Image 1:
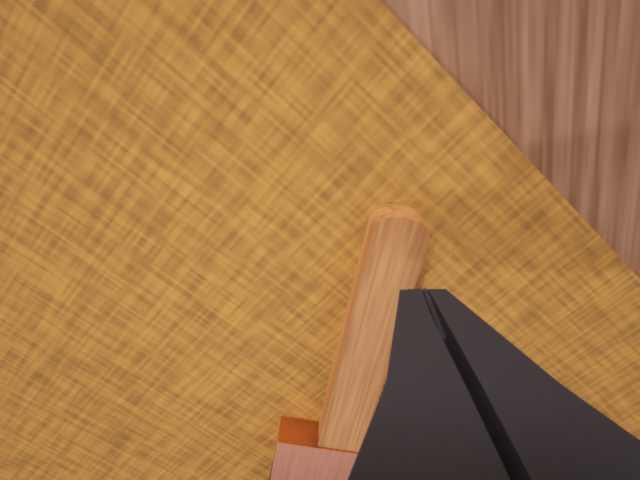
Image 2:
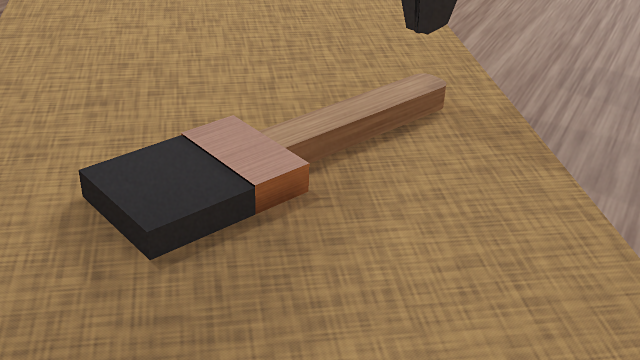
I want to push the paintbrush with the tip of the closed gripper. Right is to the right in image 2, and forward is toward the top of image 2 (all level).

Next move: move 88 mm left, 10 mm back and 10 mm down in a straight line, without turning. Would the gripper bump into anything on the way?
No
